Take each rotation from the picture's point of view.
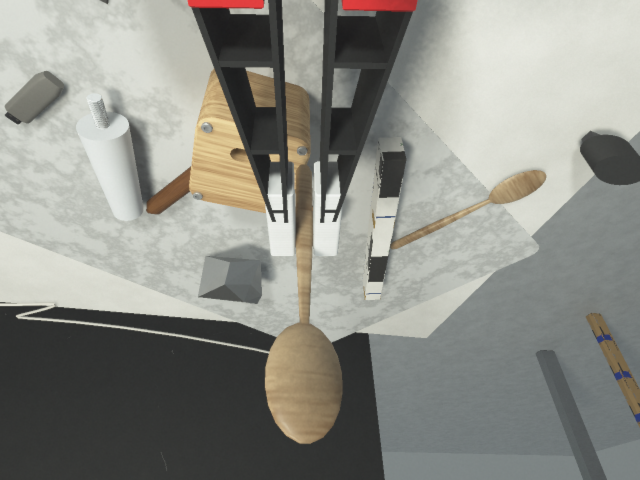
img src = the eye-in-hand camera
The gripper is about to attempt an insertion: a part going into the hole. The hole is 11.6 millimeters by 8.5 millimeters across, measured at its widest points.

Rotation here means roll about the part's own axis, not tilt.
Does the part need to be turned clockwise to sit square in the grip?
No
